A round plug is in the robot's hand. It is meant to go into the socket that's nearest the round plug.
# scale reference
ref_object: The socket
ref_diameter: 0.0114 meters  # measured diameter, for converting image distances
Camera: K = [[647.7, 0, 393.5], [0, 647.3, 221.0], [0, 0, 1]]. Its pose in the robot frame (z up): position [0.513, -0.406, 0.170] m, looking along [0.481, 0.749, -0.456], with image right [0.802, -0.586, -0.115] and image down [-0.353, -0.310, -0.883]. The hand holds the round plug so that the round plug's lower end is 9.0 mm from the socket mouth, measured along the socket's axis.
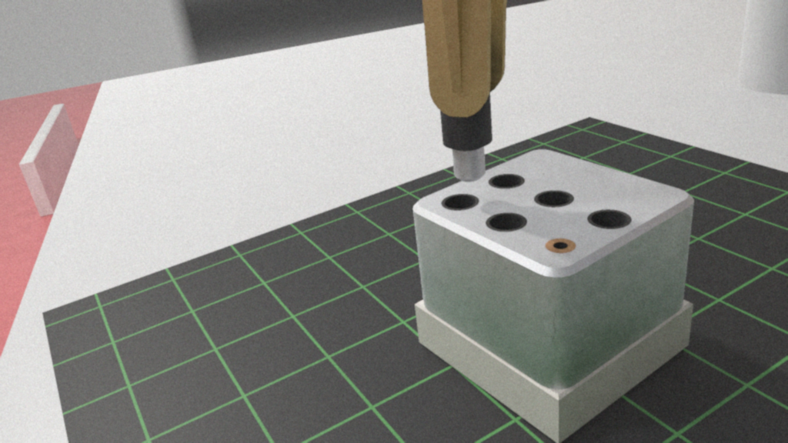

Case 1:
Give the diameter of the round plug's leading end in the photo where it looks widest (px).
22
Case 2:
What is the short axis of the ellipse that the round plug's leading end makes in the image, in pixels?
9
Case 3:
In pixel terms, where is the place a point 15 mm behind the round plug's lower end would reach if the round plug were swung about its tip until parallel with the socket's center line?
[467, 138]
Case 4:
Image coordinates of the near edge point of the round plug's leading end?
[470, 181]
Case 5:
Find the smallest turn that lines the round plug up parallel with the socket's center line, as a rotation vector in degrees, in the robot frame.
[0, 0, 0]
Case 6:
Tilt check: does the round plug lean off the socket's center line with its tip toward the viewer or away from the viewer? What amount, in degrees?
0°
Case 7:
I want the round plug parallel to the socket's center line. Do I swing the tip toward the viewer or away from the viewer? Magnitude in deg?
0°
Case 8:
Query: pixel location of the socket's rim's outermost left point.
[444, 203]
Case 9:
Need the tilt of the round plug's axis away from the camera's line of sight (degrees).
66
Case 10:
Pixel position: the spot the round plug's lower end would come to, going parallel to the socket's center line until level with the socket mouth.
[471, 199]
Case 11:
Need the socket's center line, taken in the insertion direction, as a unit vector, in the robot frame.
[0.00, 0.00, -1.00]
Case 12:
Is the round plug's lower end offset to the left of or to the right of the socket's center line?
Right
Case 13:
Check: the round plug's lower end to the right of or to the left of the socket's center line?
Right
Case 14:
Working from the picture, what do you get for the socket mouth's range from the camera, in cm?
23.8 cm
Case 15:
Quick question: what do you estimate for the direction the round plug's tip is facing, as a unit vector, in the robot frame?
[0.00, 0.00, -1.00]
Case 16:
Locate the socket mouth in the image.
[460, 202]
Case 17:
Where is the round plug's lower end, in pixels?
[470, 177]
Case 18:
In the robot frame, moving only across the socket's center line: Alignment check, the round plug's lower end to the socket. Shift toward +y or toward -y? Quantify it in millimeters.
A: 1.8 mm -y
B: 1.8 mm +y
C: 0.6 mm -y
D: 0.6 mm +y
B
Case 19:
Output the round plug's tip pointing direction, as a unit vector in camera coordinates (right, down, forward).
[0.12, 0.88, 0.46]
